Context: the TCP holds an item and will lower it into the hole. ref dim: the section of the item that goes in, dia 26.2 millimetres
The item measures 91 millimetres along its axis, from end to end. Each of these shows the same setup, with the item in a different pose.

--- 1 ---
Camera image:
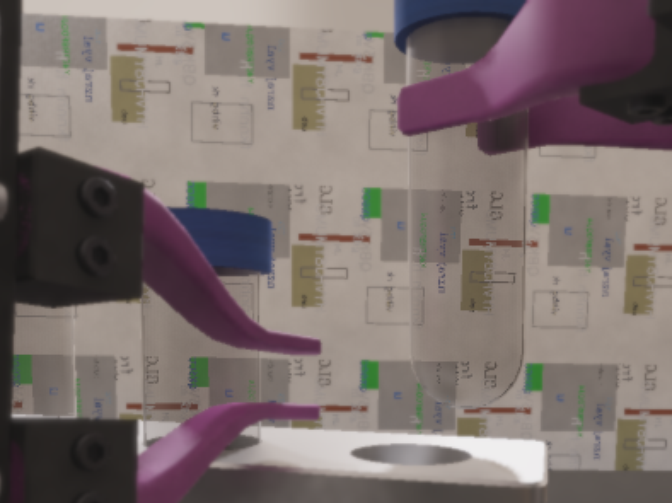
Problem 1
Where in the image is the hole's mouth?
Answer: (411,453)

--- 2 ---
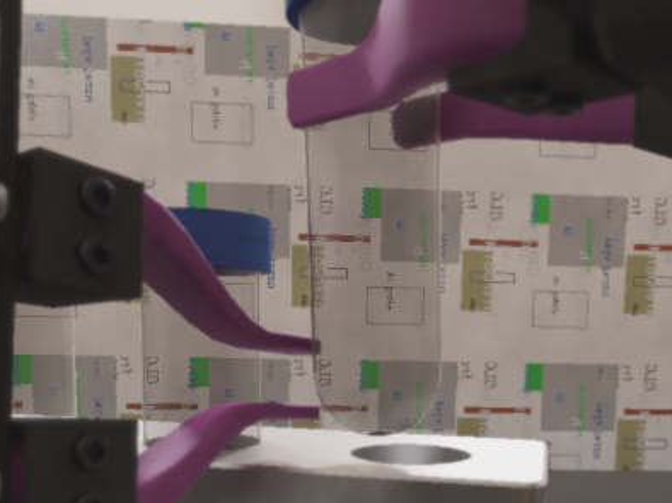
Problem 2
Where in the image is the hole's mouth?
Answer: (411,453)

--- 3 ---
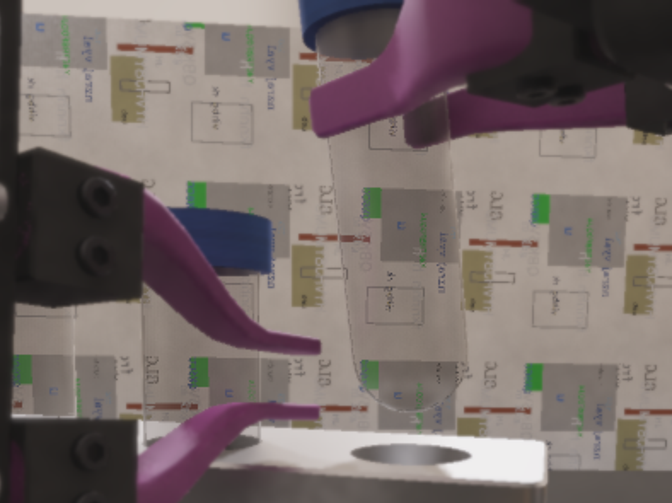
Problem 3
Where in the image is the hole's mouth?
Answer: (411,453)
